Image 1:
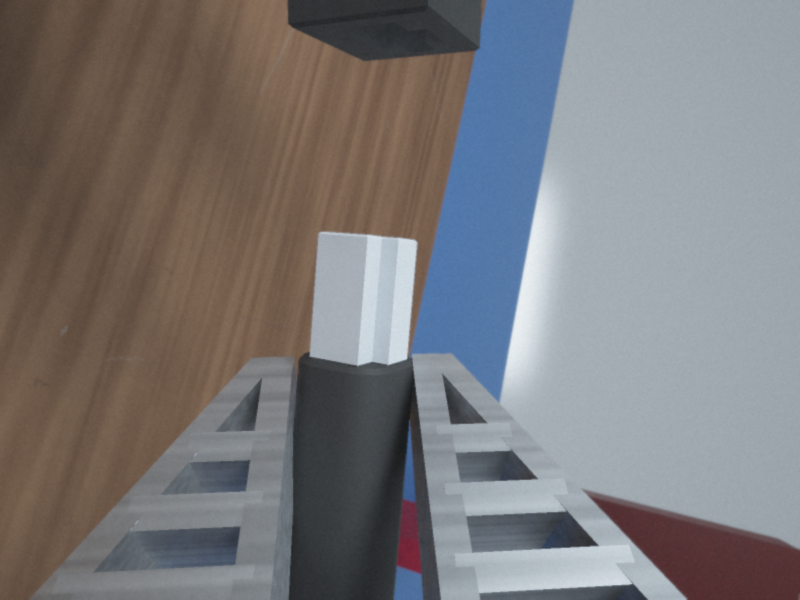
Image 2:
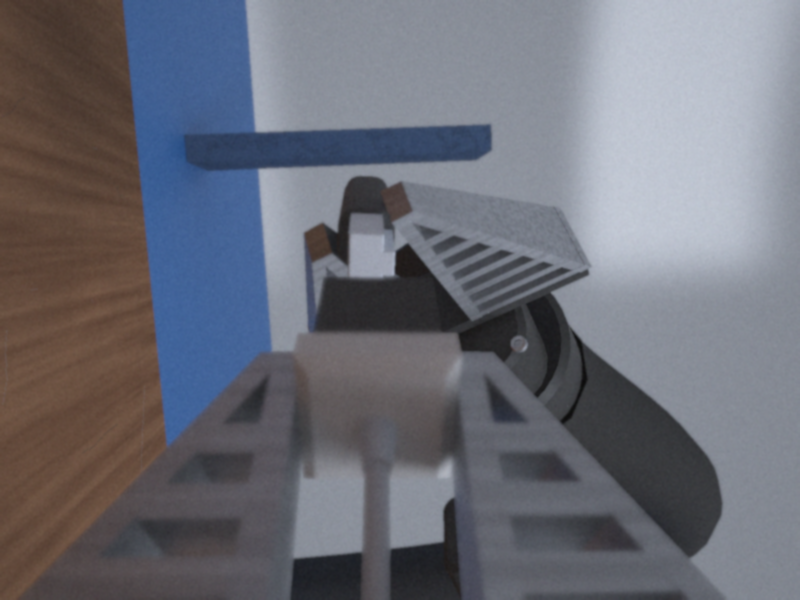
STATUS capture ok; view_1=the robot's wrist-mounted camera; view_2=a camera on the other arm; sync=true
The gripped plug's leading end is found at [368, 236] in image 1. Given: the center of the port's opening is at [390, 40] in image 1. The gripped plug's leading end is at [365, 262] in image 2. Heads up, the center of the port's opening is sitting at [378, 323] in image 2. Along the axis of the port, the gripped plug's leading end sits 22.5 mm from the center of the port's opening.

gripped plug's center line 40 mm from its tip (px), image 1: [343, 547]
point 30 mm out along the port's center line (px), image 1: [386, 297]
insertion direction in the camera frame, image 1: [0.02, -0.98, -0.18]
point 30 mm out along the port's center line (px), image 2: [378, 244]
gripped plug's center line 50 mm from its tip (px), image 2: [366, 202]
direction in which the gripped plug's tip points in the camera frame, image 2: [0.05, 0.39, -0.92]
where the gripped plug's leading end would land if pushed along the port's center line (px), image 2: [362, 325]
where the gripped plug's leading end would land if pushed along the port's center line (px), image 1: [369, 41]
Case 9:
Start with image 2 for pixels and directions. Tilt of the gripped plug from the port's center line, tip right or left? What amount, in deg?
right, 0.9°
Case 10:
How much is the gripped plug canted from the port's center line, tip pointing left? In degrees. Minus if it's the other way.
-0.9
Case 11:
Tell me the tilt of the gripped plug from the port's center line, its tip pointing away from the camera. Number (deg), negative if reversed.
-6.8
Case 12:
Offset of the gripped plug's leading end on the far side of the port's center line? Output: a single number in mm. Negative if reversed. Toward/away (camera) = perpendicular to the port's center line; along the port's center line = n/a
0
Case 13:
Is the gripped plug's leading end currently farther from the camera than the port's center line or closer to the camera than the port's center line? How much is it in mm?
0 mm
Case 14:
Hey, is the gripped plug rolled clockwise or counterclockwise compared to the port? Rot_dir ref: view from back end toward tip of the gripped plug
counterclockwise
